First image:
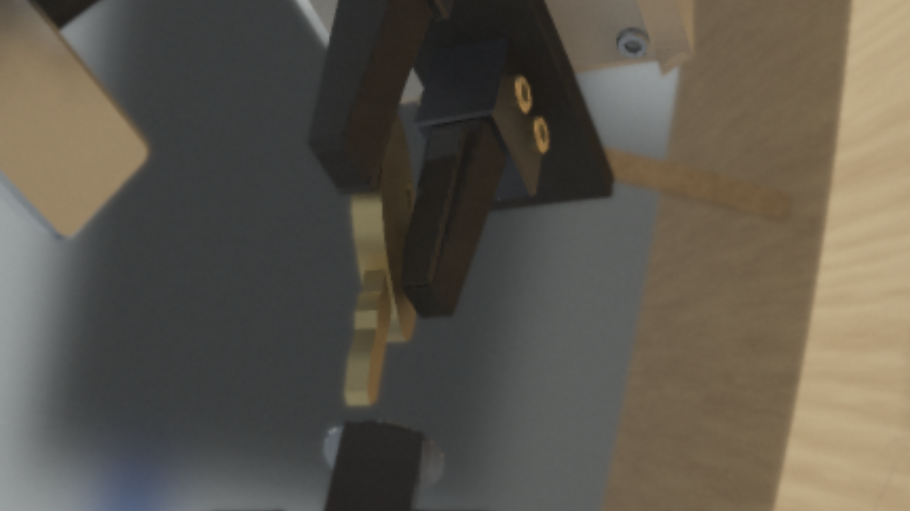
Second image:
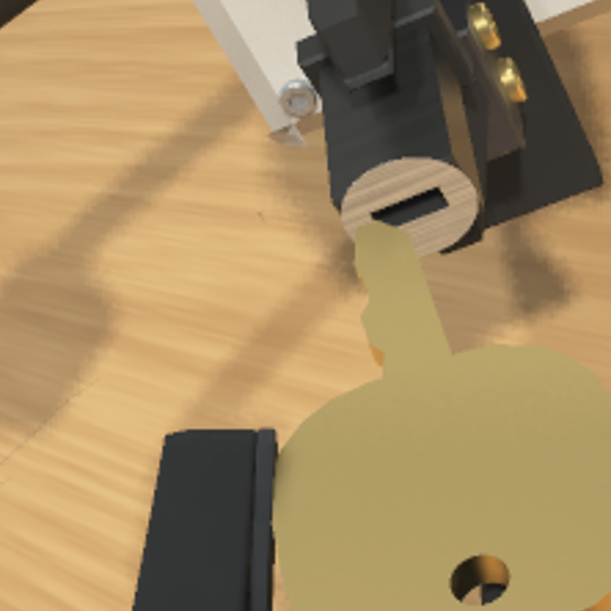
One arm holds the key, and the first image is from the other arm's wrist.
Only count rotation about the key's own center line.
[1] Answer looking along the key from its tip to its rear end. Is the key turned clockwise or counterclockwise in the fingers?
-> Clockwise
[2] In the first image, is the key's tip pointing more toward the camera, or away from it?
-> Toward
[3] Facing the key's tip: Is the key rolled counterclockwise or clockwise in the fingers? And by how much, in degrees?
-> Clockwise, 14.8 deg
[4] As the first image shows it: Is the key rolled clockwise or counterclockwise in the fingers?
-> Clockwise
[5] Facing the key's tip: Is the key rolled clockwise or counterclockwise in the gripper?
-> Clockwise
